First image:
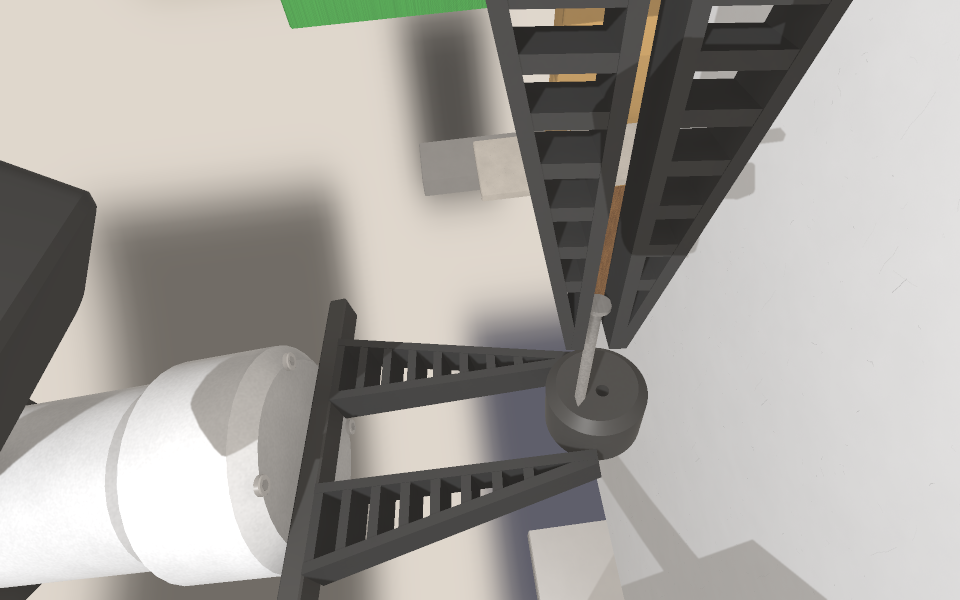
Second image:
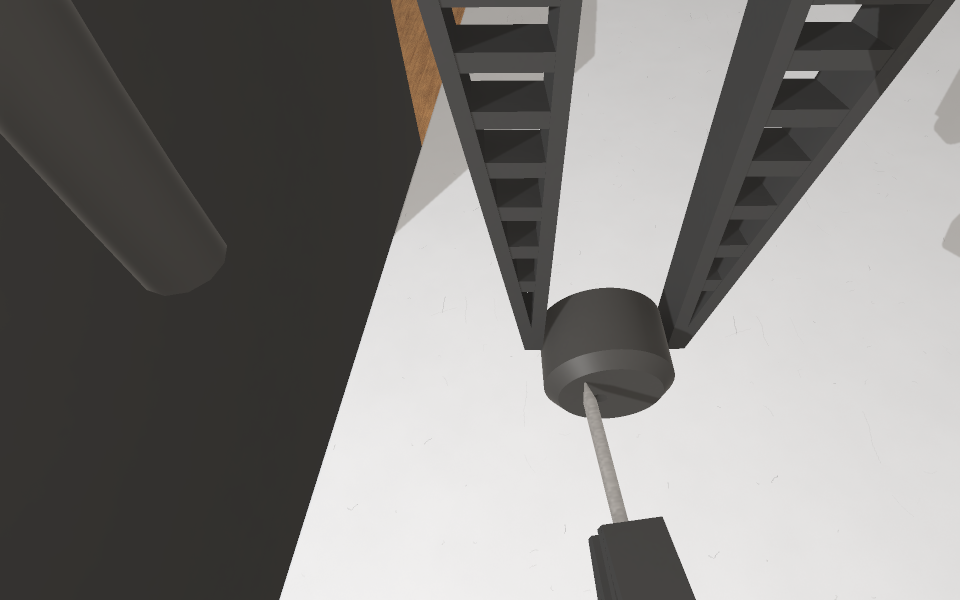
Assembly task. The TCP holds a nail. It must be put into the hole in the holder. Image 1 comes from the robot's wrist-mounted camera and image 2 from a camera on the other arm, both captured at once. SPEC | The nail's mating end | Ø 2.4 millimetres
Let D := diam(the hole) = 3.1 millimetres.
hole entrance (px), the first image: [602, 390]
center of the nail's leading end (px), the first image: [578, 405]
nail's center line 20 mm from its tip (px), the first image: [589, 347]
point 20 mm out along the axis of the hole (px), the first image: [610, 341]
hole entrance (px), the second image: [599, 398]
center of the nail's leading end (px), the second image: [585, 382]
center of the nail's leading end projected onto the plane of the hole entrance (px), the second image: [585, 382]
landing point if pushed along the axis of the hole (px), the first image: [578, 406]
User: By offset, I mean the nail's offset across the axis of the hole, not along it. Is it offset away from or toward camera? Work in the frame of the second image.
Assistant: Toward
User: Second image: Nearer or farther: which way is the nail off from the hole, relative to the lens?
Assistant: Nearer
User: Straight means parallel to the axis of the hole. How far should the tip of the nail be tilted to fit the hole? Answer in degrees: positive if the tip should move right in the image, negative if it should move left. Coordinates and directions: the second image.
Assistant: +6°
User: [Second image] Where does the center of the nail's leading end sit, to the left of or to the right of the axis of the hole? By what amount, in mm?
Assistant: 2.1 mm left
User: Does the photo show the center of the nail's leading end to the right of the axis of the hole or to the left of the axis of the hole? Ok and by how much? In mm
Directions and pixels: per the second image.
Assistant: 2.1 mm left
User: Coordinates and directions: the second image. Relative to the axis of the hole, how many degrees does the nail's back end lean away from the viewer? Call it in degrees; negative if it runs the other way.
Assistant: 6
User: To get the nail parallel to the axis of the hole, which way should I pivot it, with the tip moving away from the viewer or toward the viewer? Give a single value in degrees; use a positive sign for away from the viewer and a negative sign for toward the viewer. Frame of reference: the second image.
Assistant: 6
